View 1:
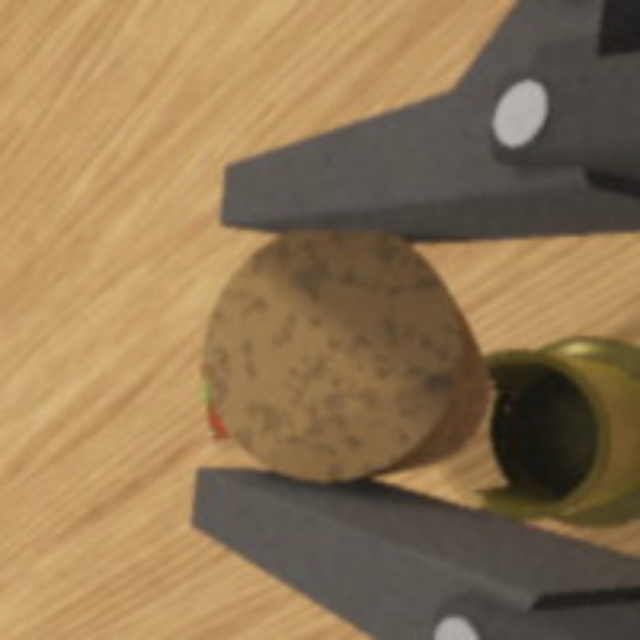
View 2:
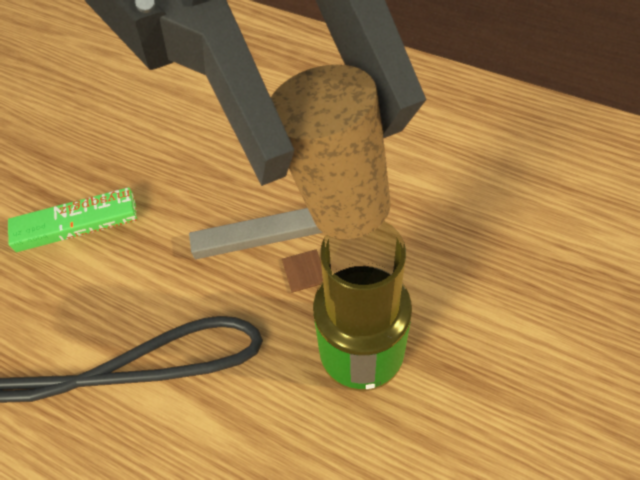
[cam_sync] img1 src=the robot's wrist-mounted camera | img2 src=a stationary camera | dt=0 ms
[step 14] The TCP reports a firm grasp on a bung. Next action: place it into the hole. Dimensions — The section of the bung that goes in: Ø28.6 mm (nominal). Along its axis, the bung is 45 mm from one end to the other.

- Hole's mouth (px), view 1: [514, 434]
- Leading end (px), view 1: [404, 389]
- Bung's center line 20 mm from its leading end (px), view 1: [374, 374]
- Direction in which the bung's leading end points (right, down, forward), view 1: [0.49, 0.11, 0.87]
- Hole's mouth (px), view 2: [363, 251]
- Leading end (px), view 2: [351, 207]
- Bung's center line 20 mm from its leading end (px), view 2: [338, 164]
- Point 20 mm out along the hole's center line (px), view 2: [363, 223]
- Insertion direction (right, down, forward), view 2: [0.06, 0.52, 0.85]
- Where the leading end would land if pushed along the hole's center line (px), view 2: [352, 268]
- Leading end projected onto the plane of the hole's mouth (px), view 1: [492, 394]
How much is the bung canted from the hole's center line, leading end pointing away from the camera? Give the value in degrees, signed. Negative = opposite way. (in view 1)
11.7
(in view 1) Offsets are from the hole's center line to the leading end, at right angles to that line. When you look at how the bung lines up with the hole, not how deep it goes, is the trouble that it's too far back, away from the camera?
Yes
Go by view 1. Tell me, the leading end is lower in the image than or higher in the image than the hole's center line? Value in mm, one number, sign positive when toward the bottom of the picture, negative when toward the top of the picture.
-8
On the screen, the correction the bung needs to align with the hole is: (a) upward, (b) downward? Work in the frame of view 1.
(b) downward
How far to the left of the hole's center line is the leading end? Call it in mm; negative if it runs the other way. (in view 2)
4
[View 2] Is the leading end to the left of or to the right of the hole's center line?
Left
